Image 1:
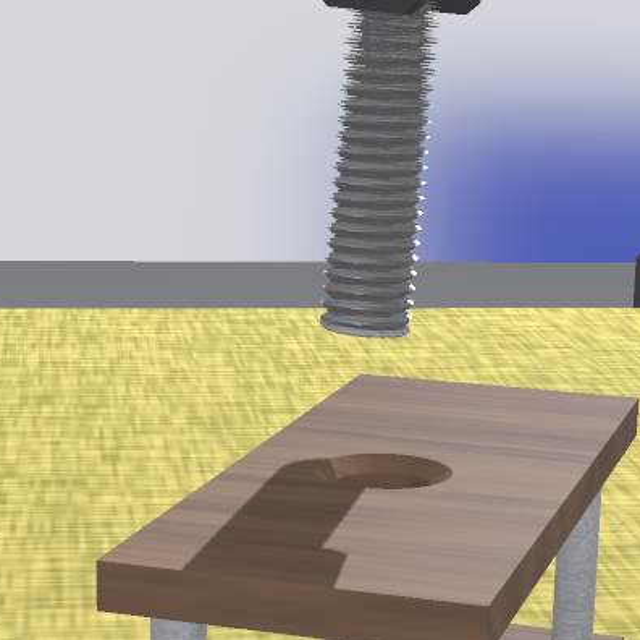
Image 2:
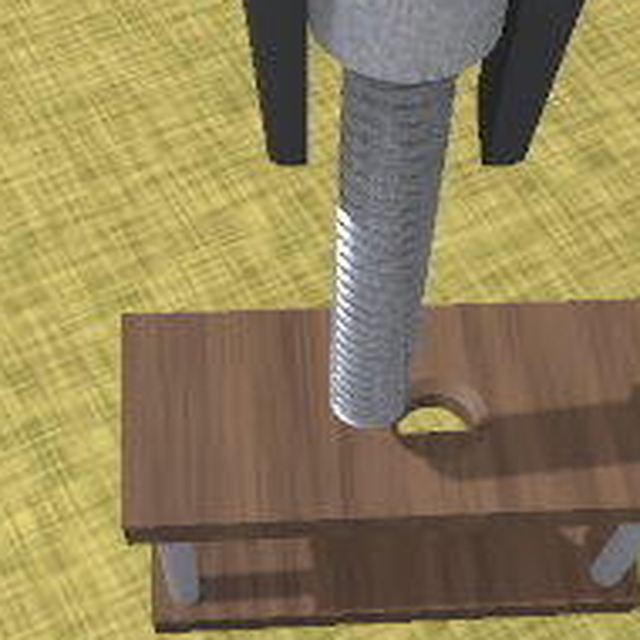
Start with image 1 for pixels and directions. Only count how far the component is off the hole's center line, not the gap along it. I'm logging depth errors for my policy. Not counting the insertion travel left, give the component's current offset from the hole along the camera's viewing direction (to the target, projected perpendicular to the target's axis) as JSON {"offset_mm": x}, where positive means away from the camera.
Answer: {"offset_mm": 12.7}
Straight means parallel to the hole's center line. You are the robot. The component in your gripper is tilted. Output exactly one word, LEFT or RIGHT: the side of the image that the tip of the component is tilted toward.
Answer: LEFT
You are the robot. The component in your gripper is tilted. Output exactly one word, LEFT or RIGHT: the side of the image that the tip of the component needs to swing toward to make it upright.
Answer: RIGHT
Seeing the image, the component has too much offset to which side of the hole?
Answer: The left
